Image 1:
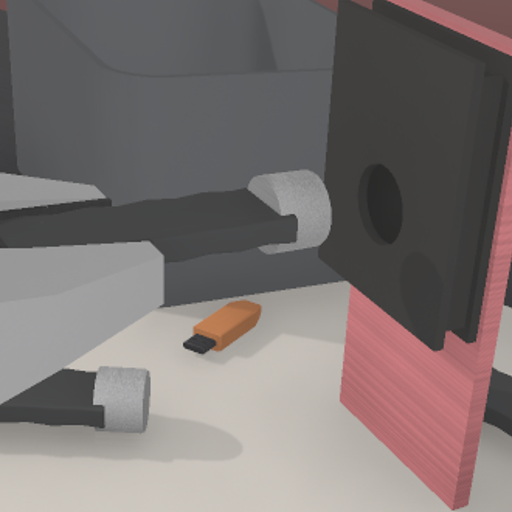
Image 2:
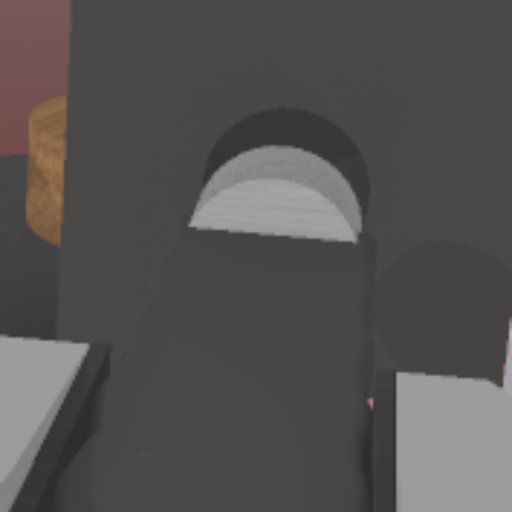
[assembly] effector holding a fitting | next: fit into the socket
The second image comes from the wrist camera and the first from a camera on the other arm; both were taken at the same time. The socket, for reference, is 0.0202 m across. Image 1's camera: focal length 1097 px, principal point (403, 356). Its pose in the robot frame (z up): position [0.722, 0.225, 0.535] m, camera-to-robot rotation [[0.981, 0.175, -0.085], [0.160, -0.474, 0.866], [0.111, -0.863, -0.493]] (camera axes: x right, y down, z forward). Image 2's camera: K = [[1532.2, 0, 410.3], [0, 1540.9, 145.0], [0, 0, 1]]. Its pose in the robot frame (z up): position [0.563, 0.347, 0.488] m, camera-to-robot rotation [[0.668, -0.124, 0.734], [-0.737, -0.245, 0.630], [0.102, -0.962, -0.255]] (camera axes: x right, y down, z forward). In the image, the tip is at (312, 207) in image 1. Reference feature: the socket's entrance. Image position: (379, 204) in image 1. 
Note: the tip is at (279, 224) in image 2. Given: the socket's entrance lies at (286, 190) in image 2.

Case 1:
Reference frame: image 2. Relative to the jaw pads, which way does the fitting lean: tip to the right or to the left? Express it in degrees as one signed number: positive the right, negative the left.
0
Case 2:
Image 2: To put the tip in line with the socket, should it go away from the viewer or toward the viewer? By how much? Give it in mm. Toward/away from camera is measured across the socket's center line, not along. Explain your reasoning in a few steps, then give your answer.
Image 2: tip at (279, 224), socket at (286, 190)
Image 1: tip at (312, 207), socket at (379, 204)
Let g be the gap along the axis, d the offset away from image 2's camera, and s the offset to the right in image 2
s ≈ 0.1 mm
In image 2 it looks 3.7 mm out along the axis: 0.29 g + 0.96 d = 3.7
In image 1 it looks 15.5 mm out along the axis: 0.85 g + 0.3 d - 0.44 s = 15.5
Solving: g = 18.9 mm, d = -1.9 mm
Answer: 1.9 mm away
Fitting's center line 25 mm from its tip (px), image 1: (214, 222)
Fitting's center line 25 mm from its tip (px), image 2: (260, 309)
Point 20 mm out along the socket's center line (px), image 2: (273, 243)
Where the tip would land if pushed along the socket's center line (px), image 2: (290, 175)
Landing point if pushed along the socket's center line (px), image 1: (381, 198)
